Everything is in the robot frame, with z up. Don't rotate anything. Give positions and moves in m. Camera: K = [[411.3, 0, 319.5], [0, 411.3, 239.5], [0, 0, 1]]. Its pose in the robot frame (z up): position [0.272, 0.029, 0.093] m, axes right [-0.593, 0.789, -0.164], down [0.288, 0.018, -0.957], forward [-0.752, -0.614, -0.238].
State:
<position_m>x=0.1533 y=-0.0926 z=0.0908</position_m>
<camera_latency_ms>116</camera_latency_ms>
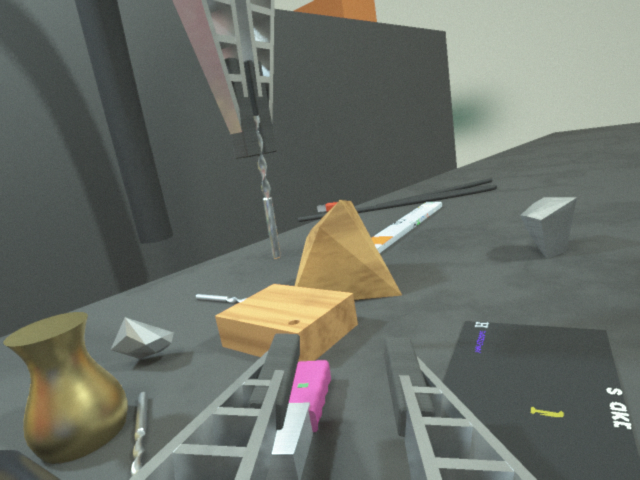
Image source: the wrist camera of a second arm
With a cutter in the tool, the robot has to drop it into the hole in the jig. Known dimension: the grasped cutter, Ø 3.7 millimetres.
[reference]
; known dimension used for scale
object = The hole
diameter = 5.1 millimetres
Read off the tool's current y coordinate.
-0.0926 m
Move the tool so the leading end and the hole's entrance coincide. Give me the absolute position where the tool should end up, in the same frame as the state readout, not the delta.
x=0.1544 y=-0.0888 z=0.0611
